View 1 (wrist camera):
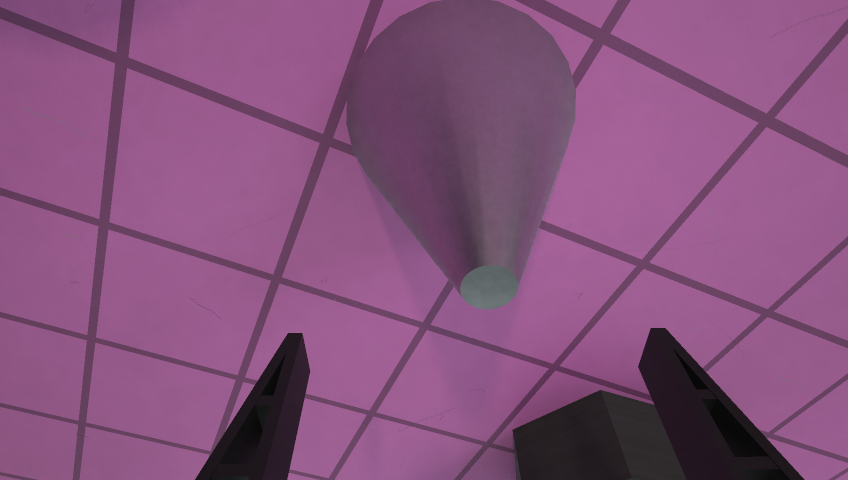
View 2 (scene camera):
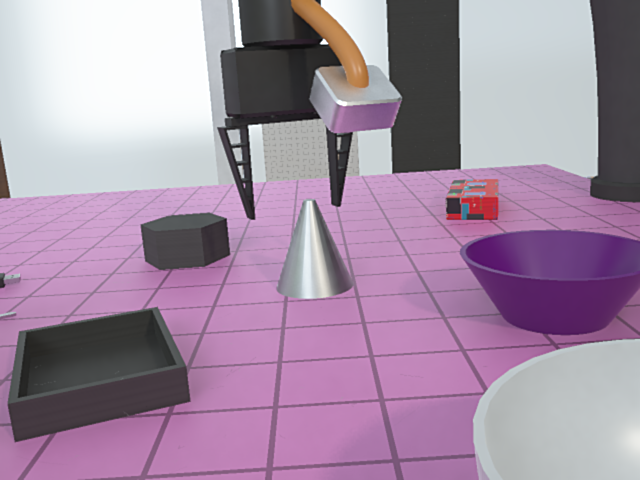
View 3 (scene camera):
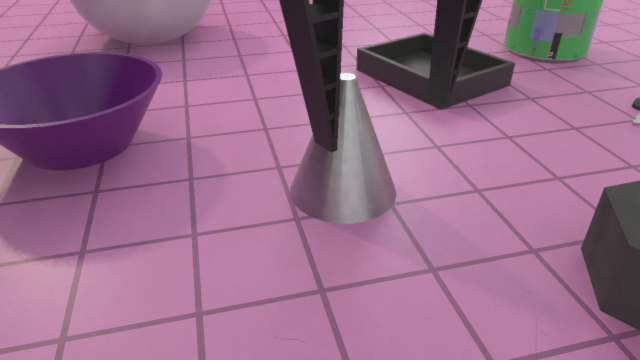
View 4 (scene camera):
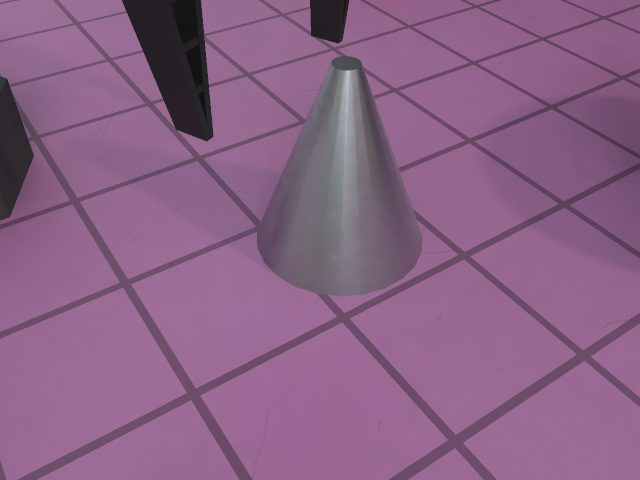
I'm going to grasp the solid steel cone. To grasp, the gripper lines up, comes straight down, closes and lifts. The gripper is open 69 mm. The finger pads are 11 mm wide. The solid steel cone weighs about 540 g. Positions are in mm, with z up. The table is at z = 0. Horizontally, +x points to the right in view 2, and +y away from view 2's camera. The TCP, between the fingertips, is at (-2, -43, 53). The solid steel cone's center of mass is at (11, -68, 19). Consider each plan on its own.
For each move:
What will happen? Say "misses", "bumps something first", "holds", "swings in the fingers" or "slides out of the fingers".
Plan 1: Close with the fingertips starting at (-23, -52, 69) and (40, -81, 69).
misses
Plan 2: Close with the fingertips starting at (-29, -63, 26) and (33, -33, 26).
slides out of the fingers
